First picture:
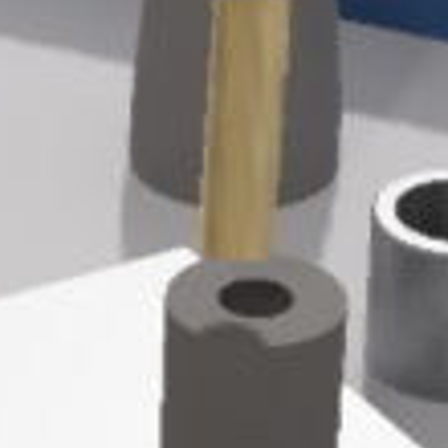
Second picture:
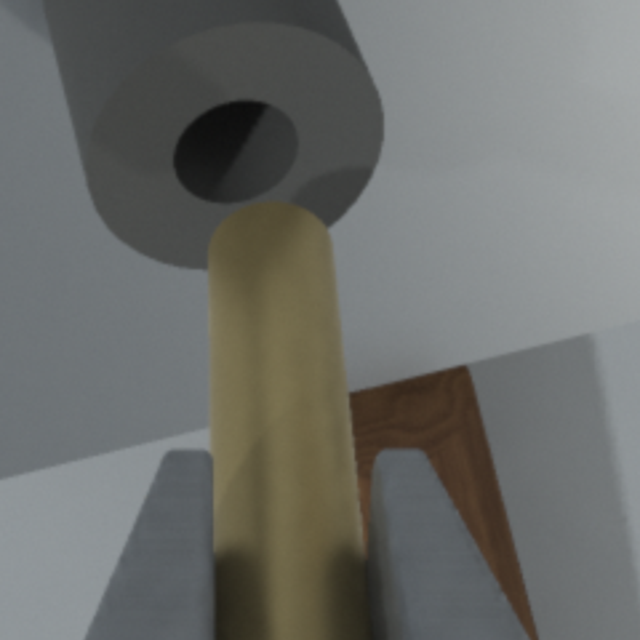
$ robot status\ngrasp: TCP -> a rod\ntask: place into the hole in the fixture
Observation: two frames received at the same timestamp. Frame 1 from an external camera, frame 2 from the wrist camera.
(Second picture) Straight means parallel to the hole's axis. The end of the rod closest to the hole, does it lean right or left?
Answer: It leans right.
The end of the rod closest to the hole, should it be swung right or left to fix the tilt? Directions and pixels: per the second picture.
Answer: It should be swung left.
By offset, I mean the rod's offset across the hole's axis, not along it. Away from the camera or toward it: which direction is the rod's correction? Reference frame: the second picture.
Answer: Toward the camera.
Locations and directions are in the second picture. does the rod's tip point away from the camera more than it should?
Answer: yes
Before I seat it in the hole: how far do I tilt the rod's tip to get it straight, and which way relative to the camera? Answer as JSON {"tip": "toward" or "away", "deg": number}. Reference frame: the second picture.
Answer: {"tip": "toward", "deg": 9}
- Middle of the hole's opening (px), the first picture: (255, 298)
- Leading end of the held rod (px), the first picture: (235, 249)
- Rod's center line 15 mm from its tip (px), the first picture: (244, 120)
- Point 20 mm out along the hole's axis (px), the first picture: (262, 142)
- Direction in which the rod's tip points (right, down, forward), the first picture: [-0.07, 0.93, 0.37]
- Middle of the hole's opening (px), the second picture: (236, 153)
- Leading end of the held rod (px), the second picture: (270, 254)
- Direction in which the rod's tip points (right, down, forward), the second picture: [0.03, -0.63, 0.78]
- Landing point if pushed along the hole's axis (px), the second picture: (247, 187)
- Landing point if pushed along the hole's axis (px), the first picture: (233, 306)
